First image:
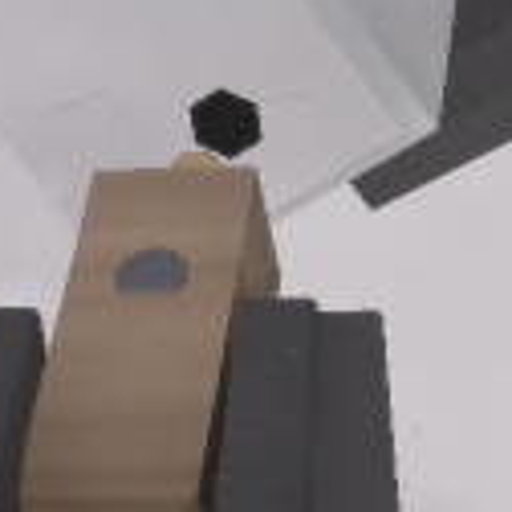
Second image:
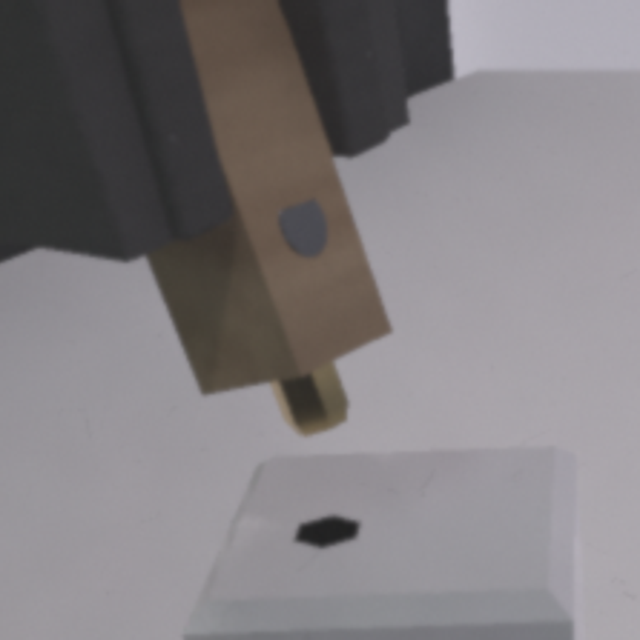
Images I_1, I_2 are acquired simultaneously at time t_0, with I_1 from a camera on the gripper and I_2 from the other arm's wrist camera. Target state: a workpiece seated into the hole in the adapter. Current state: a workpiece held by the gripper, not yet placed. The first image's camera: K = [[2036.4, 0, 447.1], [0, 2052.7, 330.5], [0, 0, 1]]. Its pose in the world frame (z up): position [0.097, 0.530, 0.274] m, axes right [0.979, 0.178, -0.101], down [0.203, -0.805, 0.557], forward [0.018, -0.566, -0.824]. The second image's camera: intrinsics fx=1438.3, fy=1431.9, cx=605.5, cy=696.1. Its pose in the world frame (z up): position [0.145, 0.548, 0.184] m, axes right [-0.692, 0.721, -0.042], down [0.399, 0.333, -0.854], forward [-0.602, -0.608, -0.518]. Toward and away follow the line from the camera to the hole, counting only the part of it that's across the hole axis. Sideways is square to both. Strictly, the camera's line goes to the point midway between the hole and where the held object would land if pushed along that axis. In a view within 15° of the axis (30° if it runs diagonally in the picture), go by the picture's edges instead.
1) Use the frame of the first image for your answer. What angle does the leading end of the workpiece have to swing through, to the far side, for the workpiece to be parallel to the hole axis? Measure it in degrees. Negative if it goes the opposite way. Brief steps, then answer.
Leading end at (201, 169)
30 mm back along its center line: (135, 490)
If it were straight, that would be at (125, 388)
The difference has a component of 106.4 px to the far side
At about 12.38 px/mm, that's 106.4 / 12.38 = 8.6 mm
Its rear end leans asin(8.6 / 30) = 17° that way, so its leading end points to the near side
Answer: +17

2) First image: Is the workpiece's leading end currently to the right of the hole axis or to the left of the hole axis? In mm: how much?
Left, 0.7 mm

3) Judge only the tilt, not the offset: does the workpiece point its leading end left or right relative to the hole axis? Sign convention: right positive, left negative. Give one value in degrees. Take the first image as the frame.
-5

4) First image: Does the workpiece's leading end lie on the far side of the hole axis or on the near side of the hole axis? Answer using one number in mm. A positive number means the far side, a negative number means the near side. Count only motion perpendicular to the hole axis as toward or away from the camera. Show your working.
The first image: leading end at (201, 169), hole at (225, 123)
The second image: leading end at (322, 427), hole at (327, 531)
Let g be the gap along the axis, d the offset away from the first image's camera, and s the offset to the right in the first image
s ≈ -0.7 mm
In the first image it looks 3.9 mm out along the axis: 0.47 g + 0.88 d = 3.9
In the second image it looks 8.7 mm out along the axis: 0.89 g + 0.41 d - 0.18 s = 8.7
Solving: g = 10.1 mm, d = -0.9 mm
Answer: -0.9

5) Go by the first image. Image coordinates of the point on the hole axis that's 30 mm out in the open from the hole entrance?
(159, 320)

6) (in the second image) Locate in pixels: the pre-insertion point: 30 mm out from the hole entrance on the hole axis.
(271, 188)

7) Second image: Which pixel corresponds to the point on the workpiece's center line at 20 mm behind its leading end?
(233, 190)

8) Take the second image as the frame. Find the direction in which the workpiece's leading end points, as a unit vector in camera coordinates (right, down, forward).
[0.28, 0.88, 0.39]

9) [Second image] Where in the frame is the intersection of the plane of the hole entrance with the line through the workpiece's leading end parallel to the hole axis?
(339, 532)

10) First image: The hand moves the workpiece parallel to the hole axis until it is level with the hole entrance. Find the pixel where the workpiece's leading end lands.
(221, 111)

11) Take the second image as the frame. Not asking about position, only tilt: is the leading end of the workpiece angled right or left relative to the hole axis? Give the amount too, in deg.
Right, 12°

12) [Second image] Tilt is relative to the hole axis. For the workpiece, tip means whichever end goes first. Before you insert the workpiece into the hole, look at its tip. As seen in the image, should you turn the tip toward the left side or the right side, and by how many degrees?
The left side, 12 degrees
